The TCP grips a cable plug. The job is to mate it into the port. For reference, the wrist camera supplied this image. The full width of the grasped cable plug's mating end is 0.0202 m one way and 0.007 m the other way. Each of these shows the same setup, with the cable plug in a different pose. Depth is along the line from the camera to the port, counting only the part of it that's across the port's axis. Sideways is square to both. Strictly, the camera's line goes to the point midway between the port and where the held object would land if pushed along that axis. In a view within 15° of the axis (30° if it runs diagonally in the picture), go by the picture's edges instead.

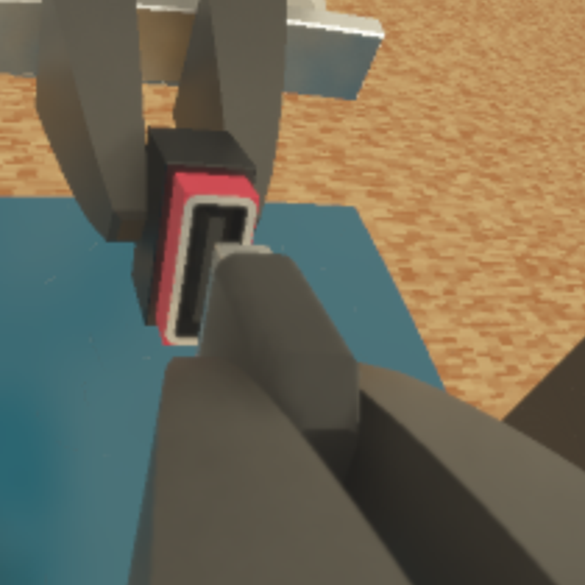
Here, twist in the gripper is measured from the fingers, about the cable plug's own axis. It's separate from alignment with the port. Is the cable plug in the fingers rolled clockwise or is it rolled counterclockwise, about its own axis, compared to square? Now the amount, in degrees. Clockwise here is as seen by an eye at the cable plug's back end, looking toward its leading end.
0°

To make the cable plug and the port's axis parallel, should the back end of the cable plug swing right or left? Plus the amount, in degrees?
0°

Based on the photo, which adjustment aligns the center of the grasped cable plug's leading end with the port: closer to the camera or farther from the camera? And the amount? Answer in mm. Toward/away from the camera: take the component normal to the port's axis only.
0 mm

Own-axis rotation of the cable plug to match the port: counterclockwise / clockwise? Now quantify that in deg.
0°

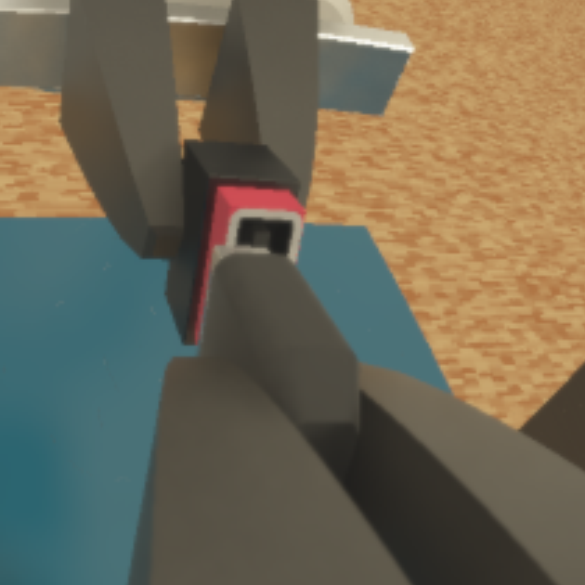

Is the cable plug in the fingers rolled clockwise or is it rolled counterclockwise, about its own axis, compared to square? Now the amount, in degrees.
0°

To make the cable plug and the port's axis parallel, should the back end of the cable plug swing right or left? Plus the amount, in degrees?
0°

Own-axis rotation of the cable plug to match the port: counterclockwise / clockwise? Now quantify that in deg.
0°

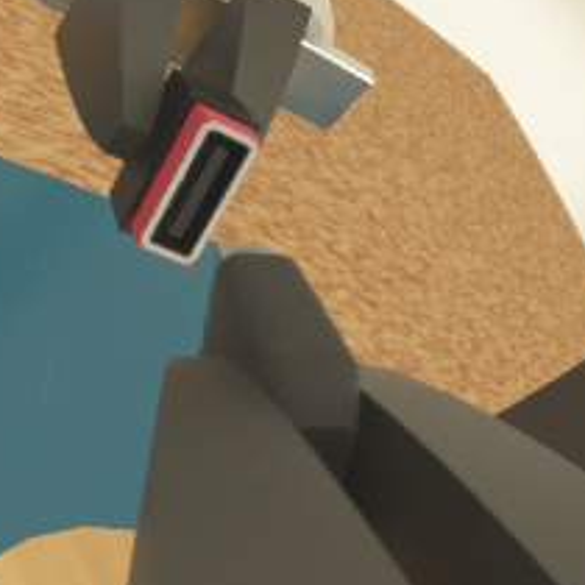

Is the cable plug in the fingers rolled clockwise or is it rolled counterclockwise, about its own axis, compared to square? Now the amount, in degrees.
0°

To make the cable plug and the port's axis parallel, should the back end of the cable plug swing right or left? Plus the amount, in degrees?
Right, 1°

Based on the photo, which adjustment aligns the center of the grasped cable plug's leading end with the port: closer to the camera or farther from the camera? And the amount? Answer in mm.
Closer, 3 mm

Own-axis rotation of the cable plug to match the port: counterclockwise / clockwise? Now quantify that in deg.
Clockwise, 21°
